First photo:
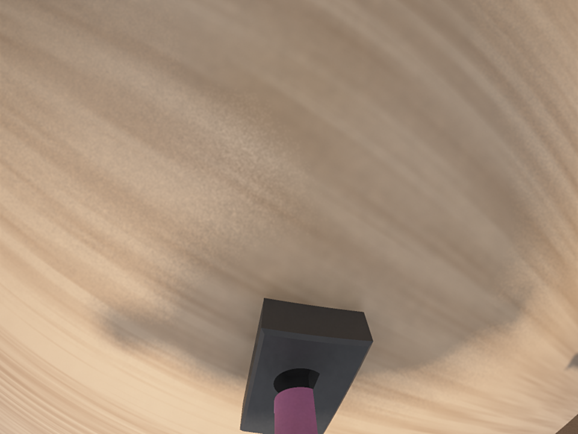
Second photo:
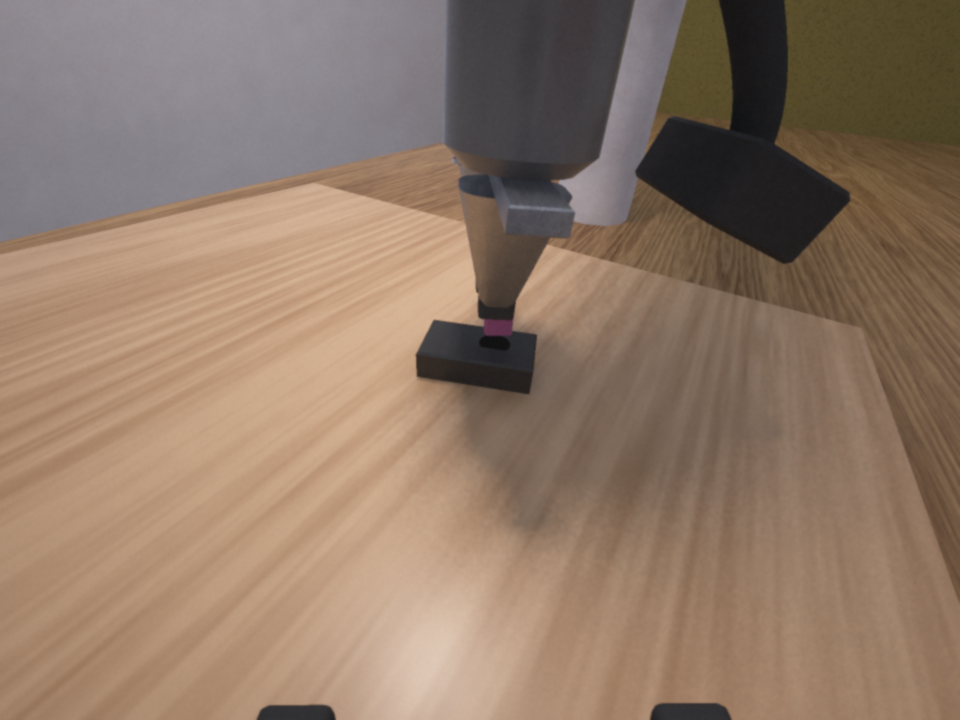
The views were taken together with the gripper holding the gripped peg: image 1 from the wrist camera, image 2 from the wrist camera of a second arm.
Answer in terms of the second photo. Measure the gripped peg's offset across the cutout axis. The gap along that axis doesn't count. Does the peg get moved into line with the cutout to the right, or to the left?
left
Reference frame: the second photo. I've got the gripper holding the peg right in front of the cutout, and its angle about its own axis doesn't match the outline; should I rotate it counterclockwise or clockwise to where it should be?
Rotate it 12° clockwise.
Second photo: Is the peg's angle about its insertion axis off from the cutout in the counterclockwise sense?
Yes.
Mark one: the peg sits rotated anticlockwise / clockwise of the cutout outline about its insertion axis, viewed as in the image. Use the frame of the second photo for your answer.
anticlockwise
